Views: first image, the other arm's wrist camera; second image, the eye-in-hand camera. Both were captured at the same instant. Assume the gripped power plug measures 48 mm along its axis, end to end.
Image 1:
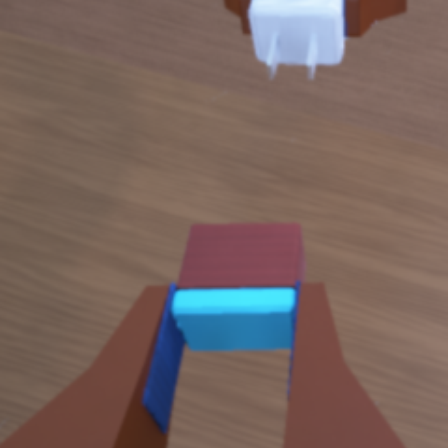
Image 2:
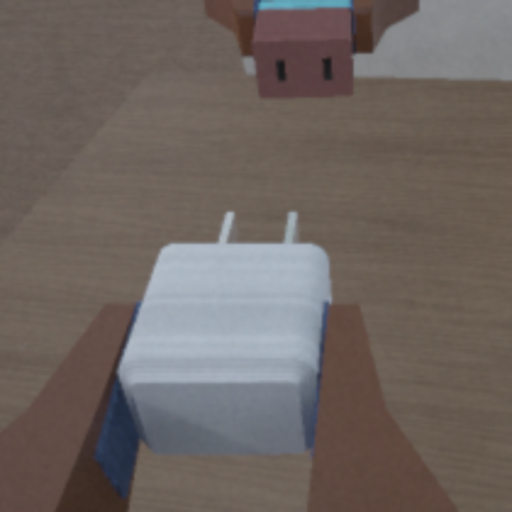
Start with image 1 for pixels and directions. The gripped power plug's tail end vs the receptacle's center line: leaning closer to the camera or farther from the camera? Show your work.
Tip at (289, 72)
30 mm back along its center line: (300, 18)
If it were straight, that would be at (295, 21)
The difference has a component of 4.2 px closer to the camera
At about 2.48 px/mm, that's 4.2 / 2.48 = 1.7 mm
Its tail end leans asin(1.7 / 30) = 3° that way, so its tip points farther from the camera
=> Closer
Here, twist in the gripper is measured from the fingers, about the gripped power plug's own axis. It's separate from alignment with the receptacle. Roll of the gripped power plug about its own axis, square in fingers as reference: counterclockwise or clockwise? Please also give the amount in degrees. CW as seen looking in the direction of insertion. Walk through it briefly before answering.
Across its tip, its midline runs from (267, 71) to (311, 72)
Square in the fingers, that would run from (267, 71) to (311, 72)
So it's rolled about 0°
=> 0°
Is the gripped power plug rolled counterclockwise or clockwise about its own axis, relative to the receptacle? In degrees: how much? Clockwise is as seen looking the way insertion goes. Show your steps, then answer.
Across its tip, its midline runs from (267, 71) to (311, 72)
Matched to the receptacle, that would run from (267, 71) to (311, 73)
So it's rolled about 0°
=> 0°
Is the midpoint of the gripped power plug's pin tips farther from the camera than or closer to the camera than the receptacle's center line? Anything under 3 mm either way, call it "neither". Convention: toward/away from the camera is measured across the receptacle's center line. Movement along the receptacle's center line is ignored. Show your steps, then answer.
Image 1: tip at (289, 72), receptacle at (250, 246)
Image 2: tip at (263, 222), receptacle at (304, 69)
Let g be the gap along the axis, d the offset away from image 1's camera, and s the offset to the right in image 1
s ≈ 4.4 mm
In image 1 it looks 56.6 mm out along the axis: 0.8 g - 0.6 d + 0.01 s = 56.6
In image 2 it looks 31.9 mm out along the axis: 0.54 g + 0.79 d + 0.28 s = 31.9
Solving: g = 66.0 mm, d = -6.3 mm
=> Closer
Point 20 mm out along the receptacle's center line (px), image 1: (259, 188)
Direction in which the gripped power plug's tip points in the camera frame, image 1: [-0.03, 0.76, -0.65]
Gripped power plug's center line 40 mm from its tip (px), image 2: (230, 380)
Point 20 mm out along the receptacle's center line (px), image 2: (301, 112)
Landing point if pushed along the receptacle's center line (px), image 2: (281, 54)
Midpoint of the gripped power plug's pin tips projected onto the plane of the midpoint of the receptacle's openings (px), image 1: (270, 233)
